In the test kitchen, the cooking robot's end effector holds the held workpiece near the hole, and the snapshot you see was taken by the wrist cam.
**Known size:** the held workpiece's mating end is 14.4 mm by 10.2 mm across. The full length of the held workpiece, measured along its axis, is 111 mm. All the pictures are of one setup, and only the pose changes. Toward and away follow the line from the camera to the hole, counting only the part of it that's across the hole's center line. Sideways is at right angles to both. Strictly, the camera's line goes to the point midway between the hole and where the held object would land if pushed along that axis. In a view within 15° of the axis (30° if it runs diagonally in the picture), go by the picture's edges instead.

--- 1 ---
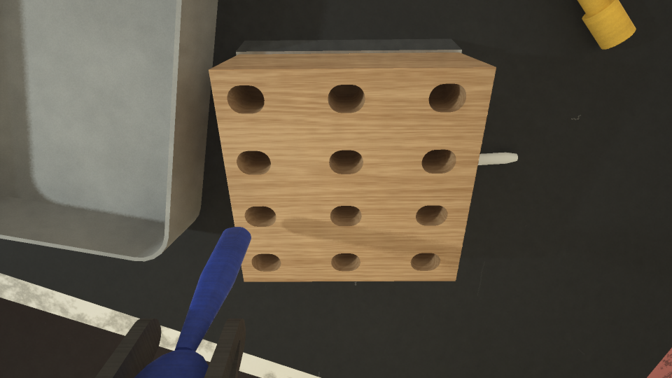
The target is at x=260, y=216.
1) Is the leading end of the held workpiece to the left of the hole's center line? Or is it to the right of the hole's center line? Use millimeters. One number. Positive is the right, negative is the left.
-7.4
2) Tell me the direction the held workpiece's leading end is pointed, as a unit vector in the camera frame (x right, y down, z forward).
[0.01, -0.46, 0.89]

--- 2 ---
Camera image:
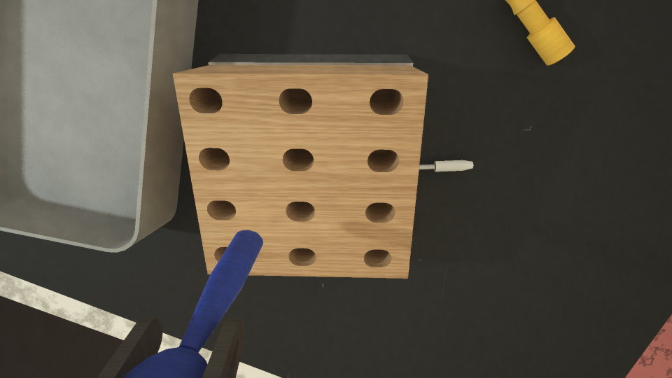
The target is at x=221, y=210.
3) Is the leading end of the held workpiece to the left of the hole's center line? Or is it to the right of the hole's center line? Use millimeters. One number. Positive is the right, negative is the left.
20.7
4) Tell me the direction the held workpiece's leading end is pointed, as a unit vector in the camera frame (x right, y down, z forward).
[0.08, -0.42, 0.90]

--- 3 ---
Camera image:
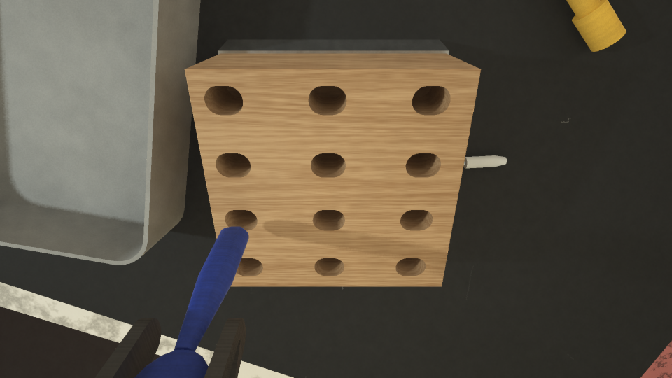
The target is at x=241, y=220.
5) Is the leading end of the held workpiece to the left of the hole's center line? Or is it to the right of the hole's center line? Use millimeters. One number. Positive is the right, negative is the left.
0.0
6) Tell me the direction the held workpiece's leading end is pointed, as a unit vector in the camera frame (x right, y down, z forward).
[0.00, -0.46, 0.89]

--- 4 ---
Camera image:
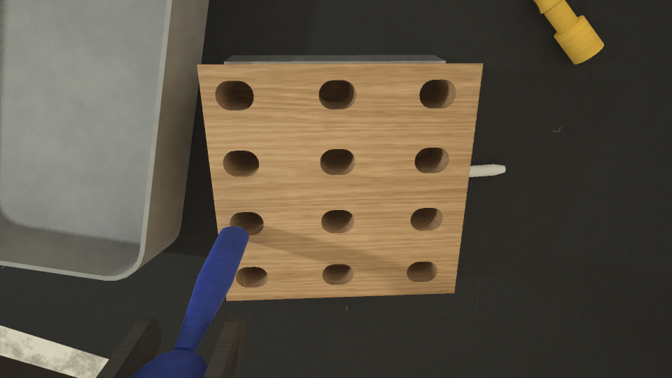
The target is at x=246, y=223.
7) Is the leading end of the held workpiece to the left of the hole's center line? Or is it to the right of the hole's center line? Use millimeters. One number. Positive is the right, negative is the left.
-3.1
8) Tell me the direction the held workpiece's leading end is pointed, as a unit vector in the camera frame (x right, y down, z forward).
[0.00, -0.46, 0.89]

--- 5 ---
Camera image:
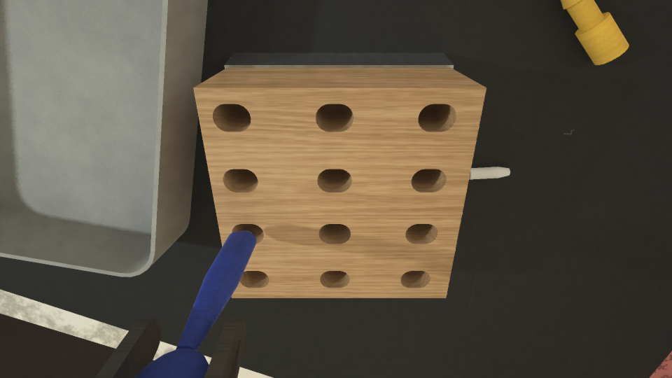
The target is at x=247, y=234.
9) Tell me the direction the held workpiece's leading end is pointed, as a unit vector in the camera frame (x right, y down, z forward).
[0.04, -0.42, 0.91]

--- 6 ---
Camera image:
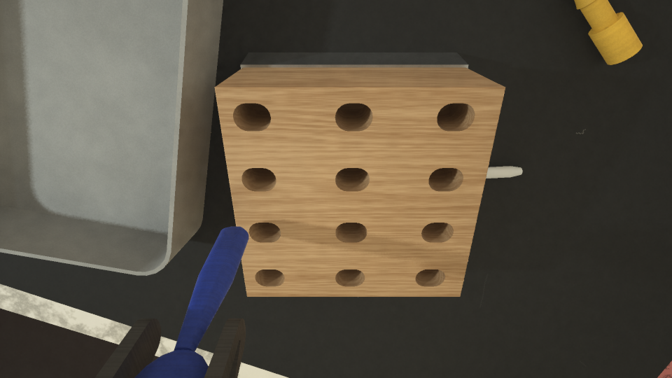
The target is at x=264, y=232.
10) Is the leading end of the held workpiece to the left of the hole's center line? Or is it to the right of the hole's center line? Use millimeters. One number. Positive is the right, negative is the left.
-13.9
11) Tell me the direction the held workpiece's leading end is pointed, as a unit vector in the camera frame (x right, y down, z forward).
[0.00, -0.46, 0.89]

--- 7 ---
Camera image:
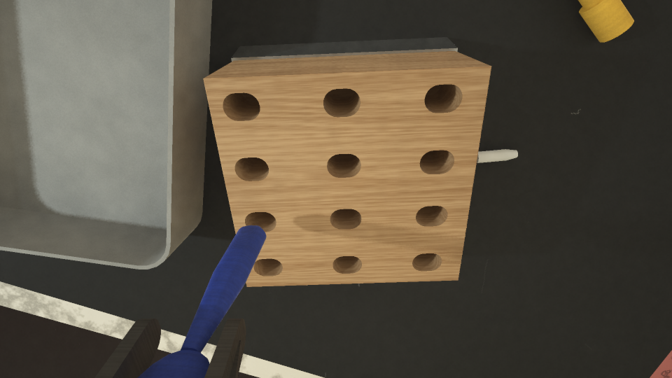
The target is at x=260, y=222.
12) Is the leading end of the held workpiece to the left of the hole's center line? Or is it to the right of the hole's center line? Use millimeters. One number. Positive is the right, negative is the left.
-1.6
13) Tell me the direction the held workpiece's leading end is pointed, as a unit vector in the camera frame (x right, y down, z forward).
[0.10, -0.47, 0.87]

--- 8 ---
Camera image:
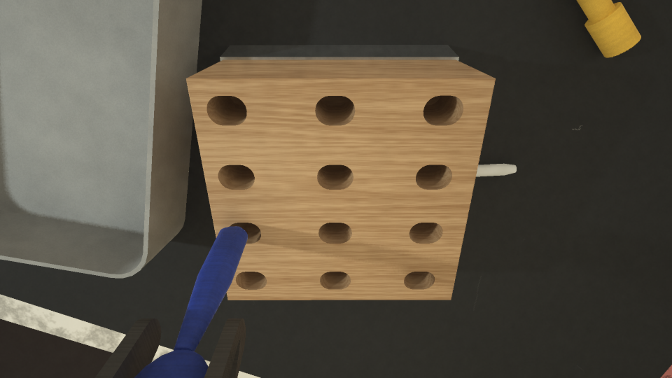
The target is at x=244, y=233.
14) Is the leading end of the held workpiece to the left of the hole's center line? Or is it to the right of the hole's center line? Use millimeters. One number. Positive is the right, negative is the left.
-4.6
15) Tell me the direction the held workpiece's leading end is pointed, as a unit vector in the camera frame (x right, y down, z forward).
[-0.01, -0.46, 0.89]
